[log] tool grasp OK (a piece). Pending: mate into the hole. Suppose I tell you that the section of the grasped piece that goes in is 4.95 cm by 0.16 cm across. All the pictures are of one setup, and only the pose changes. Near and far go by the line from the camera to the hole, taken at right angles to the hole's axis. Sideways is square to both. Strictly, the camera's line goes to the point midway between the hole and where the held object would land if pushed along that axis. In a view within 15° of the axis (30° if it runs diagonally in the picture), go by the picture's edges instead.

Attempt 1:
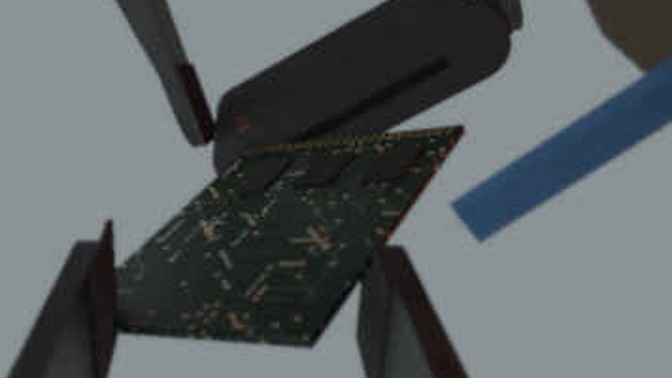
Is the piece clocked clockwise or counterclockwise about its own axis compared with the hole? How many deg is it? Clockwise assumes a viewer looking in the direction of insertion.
clockwise, 10.9 degrees
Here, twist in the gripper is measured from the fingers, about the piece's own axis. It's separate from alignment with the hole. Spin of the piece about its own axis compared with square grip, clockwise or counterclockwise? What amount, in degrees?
counterclockwise, 23.0 degrees
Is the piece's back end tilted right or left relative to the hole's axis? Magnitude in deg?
left, 31.5 degrees
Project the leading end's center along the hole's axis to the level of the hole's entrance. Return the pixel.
[341, 120]
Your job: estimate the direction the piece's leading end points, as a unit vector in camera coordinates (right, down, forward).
[0.51, -0.52, 0.68]

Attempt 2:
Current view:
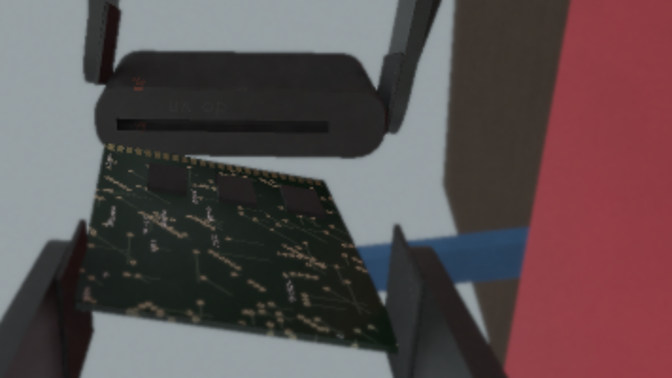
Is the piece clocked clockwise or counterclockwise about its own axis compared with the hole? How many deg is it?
clockwise, 11.3 degrees
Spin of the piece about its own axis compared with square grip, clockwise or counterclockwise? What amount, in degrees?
clockwise, 11.3 degrees
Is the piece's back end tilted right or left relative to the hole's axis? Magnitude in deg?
right, 5.0 degrees
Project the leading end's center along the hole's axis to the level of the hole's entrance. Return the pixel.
[218, 138]
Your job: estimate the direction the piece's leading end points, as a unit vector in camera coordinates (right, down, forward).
[-0.06, -0.43, 0.90]

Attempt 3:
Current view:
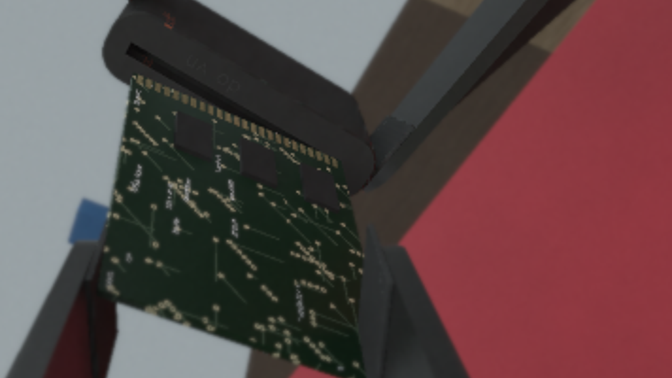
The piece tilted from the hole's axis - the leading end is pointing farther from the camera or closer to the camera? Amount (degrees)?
closer, 10.2 degrees
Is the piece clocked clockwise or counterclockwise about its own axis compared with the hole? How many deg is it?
counterclockwise, 4.2 degrees
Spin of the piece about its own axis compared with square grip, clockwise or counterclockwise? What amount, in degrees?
clockwise, 25.8 degrees
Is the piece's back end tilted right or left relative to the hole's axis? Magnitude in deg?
right, 3.5 degrees
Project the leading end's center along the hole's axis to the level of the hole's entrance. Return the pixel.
[241, 100]
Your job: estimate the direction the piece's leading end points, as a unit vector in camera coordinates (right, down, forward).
[-0.01, -0.61, 0.79]

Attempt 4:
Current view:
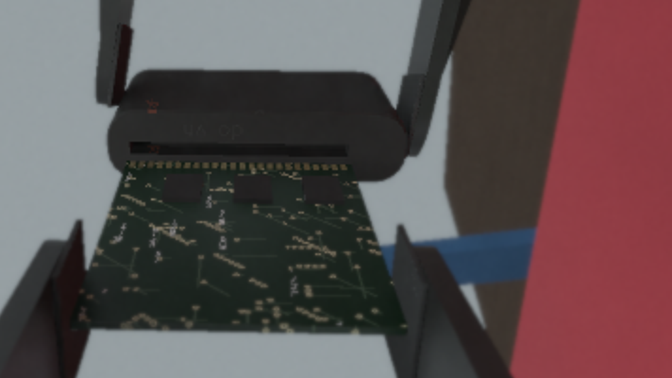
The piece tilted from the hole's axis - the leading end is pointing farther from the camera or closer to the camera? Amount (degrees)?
0.0 degrees
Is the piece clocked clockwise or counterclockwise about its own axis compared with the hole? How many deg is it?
0.0 degrees
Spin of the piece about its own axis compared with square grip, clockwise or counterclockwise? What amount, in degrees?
0.0 degrees
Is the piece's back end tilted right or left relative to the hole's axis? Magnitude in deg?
0.0 degrees
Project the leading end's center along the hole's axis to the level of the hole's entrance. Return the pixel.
[238, 149]
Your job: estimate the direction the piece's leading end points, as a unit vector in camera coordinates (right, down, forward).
[0.02, -0.43, 0.90]

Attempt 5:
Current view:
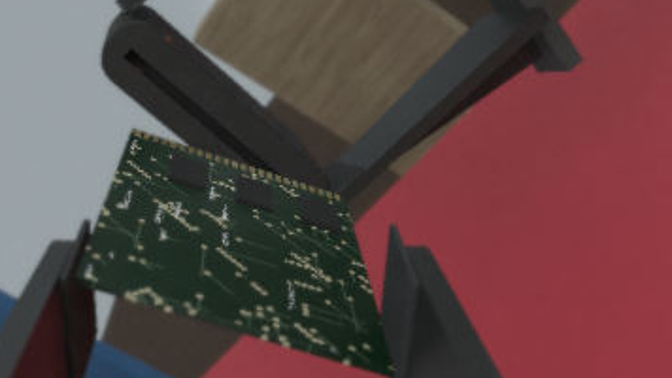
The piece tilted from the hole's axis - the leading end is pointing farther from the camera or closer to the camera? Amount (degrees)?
closer, 1.8 degrees
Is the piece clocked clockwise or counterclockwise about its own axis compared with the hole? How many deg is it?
counterclockwise, 23.2 degrees
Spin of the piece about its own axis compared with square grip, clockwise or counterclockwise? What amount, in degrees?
clockwise, 18.1 degrees
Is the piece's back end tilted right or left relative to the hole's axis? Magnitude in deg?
left, 7.4 degrees
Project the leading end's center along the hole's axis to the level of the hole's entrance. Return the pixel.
[227, 135]
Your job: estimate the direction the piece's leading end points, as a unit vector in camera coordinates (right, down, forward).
[0.02, -0.43, 0.90]

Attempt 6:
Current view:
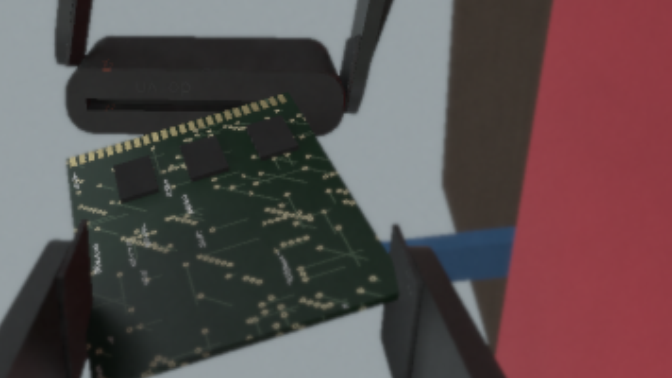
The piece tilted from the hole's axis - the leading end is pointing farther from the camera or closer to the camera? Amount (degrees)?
closer, 7.6 degrees
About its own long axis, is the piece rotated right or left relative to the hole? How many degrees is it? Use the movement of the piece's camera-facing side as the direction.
left, 13.8 degrees
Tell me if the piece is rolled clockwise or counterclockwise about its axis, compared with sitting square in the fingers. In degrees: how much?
counterclockwise, 12.5 degrees
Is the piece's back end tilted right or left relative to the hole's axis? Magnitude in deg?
right, 15.3 degrees
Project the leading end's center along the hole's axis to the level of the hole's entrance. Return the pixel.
[186, 89]
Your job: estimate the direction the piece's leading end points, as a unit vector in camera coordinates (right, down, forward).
[-0.21, -0.58, 0.79]

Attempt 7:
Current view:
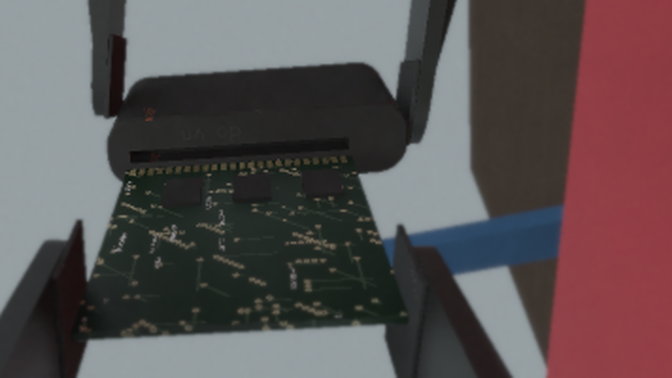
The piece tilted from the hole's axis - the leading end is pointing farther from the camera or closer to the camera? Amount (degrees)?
0.0 degrees
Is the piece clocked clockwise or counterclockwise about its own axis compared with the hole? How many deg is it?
0.0 degrees
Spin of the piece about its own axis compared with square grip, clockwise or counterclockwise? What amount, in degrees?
counterclockwise, 4.8 degrees
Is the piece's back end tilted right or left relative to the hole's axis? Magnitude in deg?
0.0 degrees
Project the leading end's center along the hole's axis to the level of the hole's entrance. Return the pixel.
[238, 150]
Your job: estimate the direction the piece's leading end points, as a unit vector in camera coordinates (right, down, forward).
[0.02, -0.43, 0.90]

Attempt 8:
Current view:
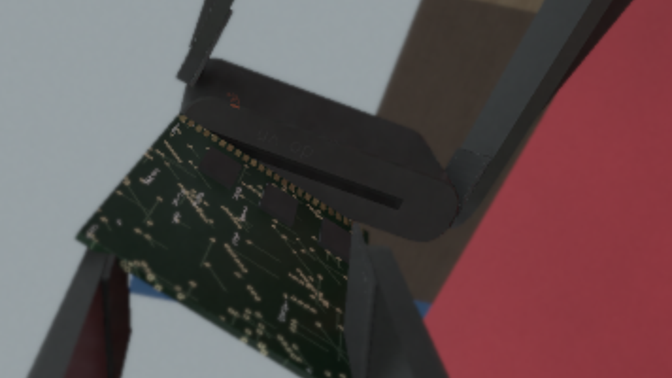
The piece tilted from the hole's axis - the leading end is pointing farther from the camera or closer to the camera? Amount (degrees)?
farther, 3.6 degrees
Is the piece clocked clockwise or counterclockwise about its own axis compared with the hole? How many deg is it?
clockwise, 10.3 degrees
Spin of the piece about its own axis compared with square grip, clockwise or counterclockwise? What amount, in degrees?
clockwise, 30.2 degrees
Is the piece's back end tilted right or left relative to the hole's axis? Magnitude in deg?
left, 8.2 degrees
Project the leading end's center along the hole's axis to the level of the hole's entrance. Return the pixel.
[271, 159]
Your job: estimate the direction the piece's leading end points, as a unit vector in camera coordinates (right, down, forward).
[0.18, -0.39, 0.90]
